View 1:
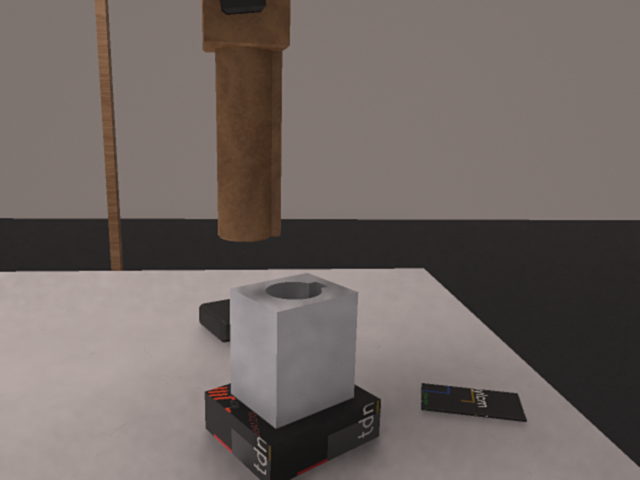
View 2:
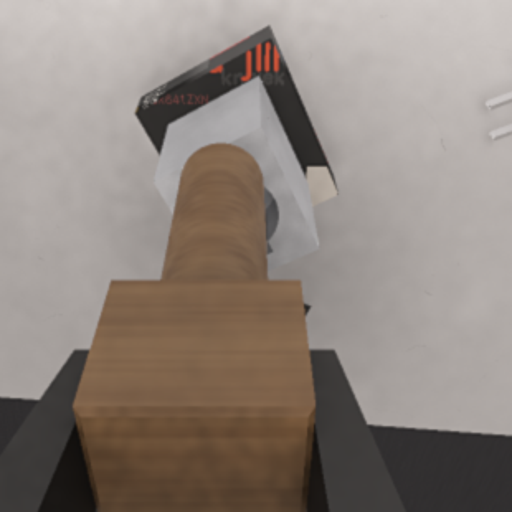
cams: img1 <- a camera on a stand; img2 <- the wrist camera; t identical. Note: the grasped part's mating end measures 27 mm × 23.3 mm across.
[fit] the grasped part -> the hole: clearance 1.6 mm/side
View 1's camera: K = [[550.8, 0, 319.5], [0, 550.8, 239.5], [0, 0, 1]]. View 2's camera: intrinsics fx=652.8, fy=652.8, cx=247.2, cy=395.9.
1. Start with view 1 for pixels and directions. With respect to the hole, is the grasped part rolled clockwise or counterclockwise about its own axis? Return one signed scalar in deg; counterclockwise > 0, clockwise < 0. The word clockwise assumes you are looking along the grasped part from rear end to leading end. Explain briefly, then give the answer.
Across its leading end, its midline runs from x=216, y=236 to x=273, y=235
Matched to the hole, that would run from x=219, y=239 to x=268, y=232
So it's rolled about 27° clockwise
Answer: -27
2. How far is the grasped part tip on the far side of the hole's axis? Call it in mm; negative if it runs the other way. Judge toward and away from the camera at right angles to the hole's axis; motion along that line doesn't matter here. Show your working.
View 1: leading end at x=245, y=236, hole at x=293, y=290
View 2: leading end at x=222, y=183, hole at x=239, y=216
Let g be the gap along the axis, d the offset away from view 1's camera, and s the offset to the right in view 1
s ≈ -22.3 mm
In view 1 it looks 23.5 mm out along the axis: 0.95 g + 0.31 d + 0.01 s = 23.5
In view 2 it looks -5.0 mm across the axis (right is positive): 0.99 d - 0.1 s = -5.0
Solving: g = 27.4 mm, d = -7.3 mm
Answer: -7.3
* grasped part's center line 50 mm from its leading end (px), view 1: x=244, y=120
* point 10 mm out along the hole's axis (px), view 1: x=294, y=269
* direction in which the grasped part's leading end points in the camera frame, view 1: [-0.02, 0.97, 0.22]
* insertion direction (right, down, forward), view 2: [0.00, -0.66, 0.75]
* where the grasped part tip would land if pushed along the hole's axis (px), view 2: x=224, y=147
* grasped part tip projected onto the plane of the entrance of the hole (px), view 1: x=245, y=295
